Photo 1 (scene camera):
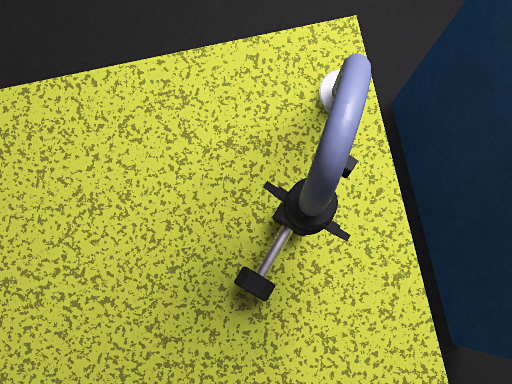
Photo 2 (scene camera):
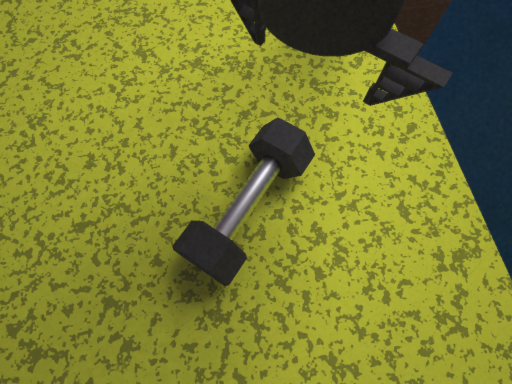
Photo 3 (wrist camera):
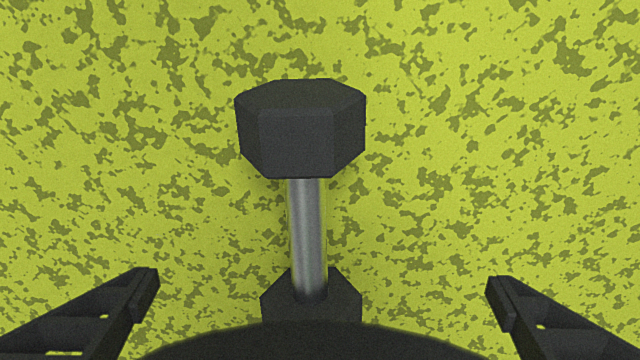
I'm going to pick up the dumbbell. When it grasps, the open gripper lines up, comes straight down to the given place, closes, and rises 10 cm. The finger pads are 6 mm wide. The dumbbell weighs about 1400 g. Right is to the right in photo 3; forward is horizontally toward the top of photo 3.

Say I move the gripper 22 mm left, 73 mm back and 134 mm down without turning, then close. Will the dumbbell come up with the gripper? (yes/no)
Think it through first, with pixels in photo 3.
Open fingertips: (220, 225) and (358, 228)
Their height above the table: 24 mm
Way in: clear.
The fingers overlap it by 18 mm from their tips.
Width at the pads: 23 mm
Once gripped, the pads press on it head-on.
Weight: about 1400 g
Center of mass: (306, 230), 3 mm horizontally from the middle of where it's gripped
The pads can hold that.
Answer: yes
